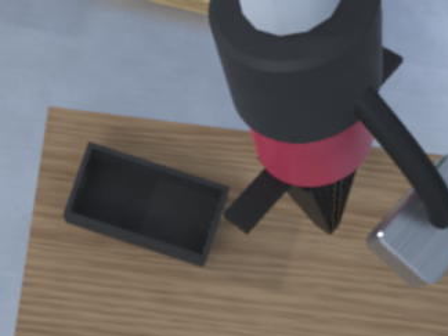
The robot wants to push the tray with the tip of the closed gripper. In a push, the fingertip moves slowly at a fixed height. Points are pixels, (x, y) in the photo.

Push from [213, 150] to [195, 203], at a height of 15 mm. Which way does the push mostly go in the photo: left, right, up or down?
down

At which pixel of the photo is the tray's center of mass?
[146, 206]

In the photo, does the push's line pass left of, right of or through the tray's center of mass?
Right of it

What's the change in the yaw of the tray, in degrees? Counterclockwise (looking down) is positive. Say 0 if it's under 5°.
-18
